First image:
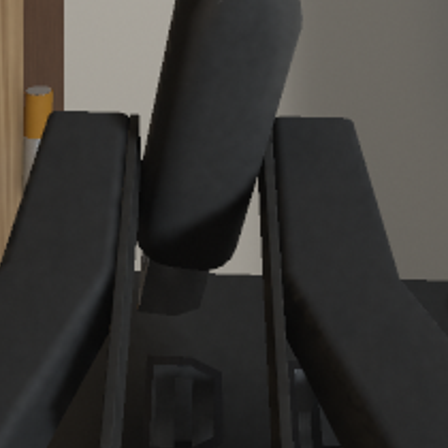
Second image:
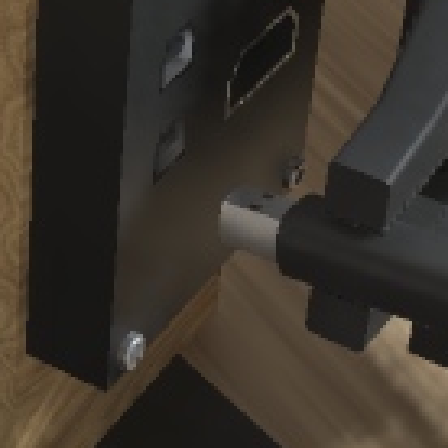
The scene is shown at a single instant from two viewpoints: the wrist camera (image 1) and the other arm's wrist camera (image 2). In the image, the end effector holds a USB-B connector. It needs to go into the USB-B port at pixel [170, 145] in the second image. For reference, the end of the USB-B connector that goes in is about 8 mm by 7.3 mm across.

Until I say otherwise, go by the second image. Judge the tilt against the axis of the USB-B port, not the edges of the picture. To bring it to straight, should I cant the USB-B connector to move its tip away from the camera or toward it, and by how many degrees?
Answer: Tip toward the camera, 10°
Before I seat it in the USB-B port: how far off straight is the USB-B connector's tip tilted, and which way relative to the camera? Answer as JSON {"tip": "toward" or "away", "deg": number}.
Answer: {"tip": "away", "deg": 10}
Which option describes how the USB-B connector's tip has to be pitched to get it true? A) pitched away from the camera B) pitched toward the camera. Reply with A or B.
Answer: B
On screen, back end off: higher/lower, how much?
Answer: Higher, 3°
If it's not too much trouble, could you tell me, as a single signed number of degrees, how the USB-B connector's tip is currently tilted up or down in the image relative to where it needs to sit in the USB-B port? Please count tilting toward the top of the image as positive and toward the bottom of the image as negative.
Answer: -3°
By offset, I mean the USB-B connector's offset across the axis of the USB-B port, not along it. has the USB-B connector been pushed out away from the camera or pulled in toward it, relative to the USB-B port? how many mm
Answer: pulled in toward the camera, 4 mm
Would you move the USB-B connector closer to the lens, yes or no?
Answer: No
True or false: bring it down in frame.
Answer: False
